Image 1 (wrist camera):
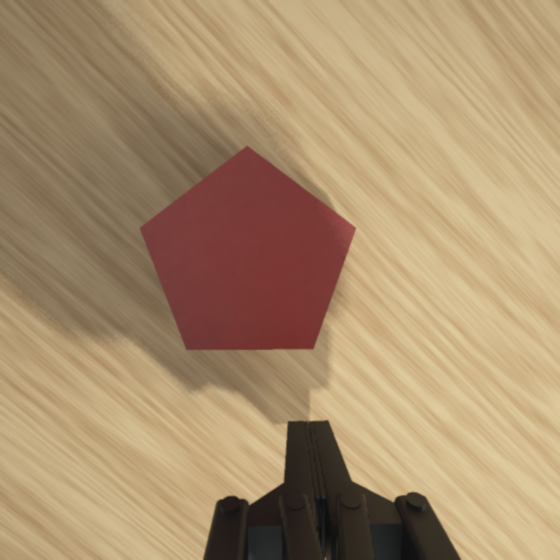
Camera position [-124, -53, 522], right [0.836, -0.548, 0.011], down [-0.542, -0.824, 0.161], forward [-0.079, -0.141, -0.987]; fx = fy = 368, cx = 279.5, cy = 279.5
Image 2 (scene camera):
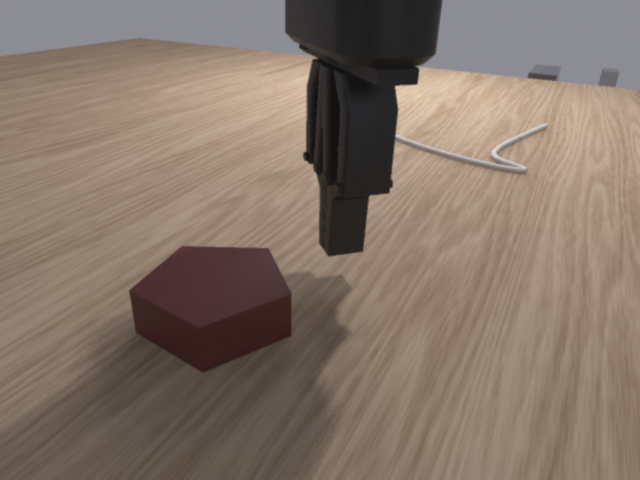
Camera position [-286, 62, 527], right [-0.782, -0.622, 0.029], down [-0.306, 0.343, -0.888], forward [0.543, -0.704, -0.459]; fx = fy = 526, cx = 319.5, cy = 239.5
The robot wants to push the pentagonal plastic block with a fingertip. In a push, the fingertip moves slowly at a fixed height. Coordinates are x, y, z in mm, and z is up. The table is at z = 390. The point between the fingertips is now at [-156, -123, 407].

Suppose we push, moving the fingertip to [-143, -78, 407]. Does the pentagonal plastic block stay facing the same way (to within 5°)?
Yes

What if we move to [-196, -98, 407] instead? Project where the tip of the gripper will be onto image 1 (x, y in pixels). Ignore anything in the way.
[171, 448]
